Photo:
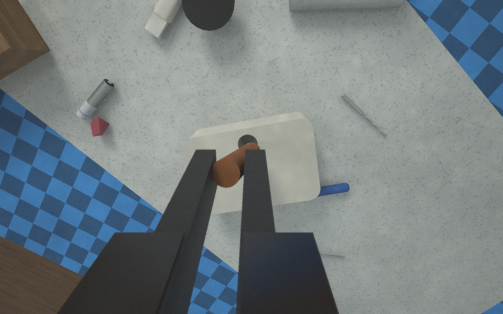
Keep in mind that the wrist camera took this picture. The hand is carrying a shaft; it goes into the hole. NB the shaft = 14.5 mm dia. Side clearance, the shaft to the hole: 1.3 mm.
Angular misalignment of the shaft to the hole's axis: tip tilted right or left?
Right
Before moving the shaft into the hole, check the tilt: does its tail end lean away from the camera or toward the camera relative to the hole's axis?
Toward
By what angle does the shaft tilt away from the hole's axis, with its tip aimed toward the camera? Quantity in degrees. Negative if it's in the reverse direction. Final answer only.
-10
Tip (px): (251, 151)
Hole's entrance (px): (247, 144)
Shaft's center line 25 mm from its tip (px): (246, 155)
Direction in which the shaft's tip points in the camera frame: [0.14, -0.14, 0.98]
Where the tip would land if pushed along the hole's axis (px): (252, 146)
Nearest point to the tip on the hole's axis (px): (246, 148)
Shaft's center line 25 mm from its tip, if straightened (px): (250, 161)
